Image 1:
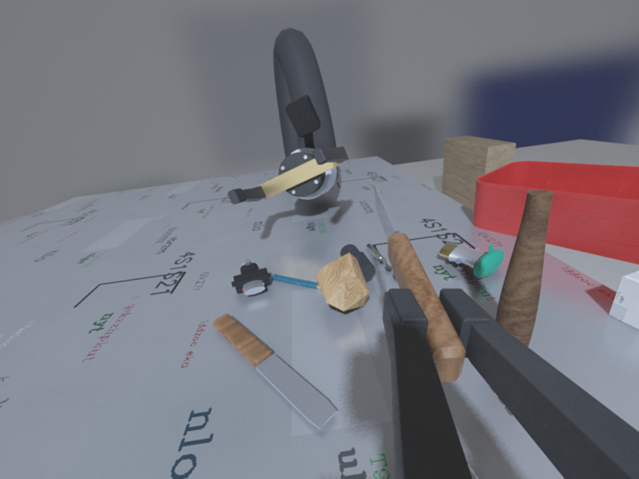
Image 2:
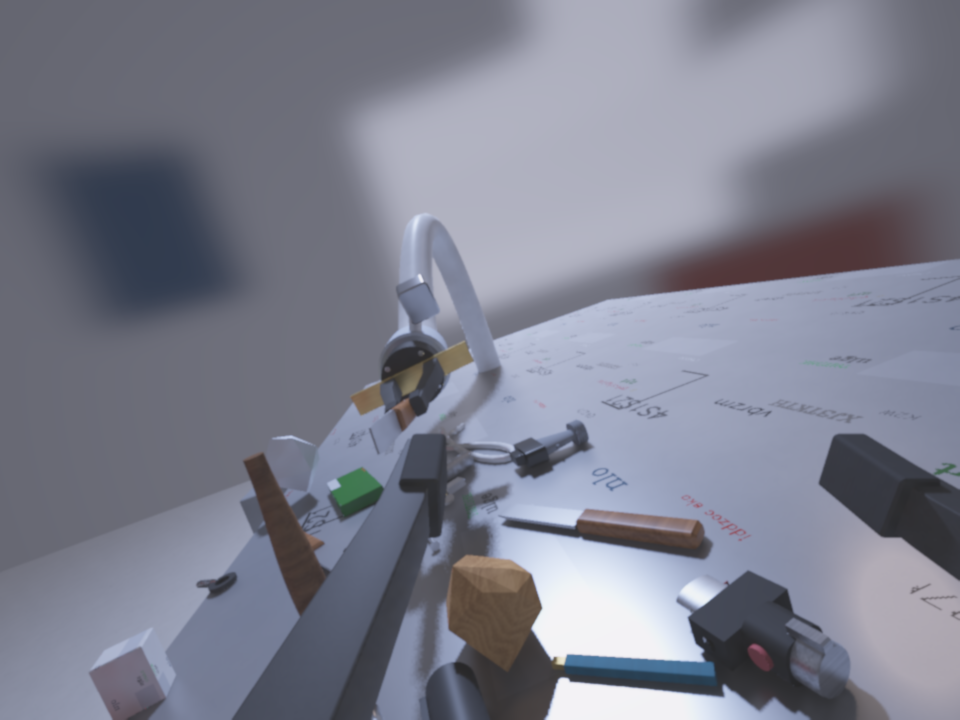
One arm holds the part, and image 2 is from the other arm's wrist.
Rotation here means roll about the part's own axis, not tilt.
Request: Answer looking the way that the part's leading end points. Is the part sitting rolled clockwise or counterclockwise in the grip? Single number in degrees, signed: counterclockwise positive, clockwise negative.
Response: 7

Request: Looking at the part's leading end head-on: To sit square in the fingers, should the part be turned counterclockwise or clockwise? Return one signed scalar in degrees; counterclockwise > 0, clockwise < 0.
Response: 7

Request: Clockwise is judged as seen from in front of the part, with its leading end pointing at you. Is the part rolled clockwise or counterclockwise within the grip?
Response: clockwise

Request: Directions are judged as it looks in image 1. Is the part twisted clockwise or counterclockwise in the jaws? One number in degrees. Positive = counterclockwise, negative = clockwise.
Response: 7
